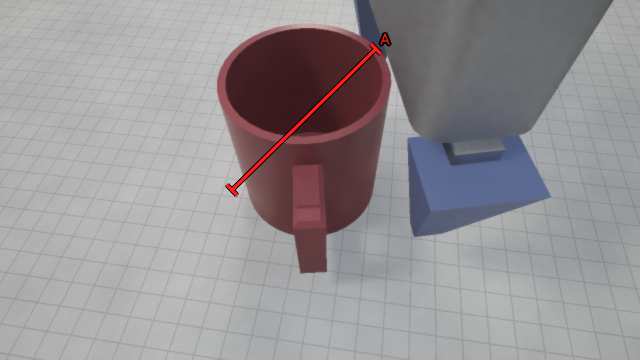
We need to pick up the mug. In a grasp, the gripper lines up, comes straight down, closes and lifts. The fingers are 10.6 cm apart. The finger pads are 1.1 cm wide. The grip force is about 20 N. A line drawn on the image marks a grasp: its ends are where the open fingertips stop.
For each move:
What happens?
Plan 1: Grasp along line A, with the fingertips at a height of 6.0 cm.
It's held firmly, and lifts cleanly.
